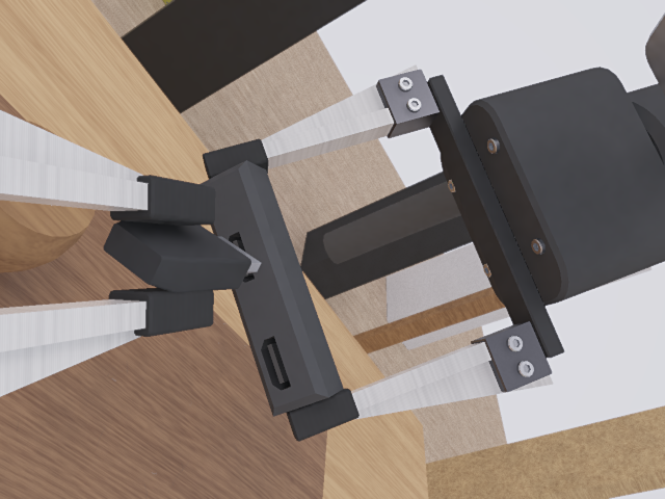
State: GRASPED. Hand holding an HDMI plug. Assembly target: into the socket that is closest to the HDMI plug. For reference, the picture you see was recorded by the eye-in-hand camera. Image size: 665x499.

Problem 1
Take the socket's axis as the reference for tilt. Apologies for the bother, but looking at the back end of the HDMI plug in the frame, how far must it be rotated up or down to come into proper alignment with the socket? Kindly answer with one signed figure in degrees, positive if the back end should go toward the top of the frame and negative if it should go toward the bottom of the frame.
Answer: +2.5°
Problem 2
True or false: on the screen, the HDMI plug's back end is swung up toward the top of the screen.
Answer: False
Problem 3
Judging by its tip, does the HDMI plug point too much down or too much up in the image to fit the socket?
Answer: up
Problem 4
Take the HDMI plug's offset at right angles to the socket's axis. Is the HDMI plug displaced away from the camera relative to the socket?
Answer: No
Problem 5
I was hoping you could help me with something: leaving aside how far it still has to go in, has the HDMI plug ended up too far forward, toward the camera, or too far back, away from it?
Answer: forward
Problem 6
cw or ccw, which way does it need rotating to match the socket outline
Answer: cw
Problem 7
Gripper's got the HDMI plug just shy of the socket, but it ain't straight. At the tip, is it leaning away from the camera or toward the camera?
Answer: Toward
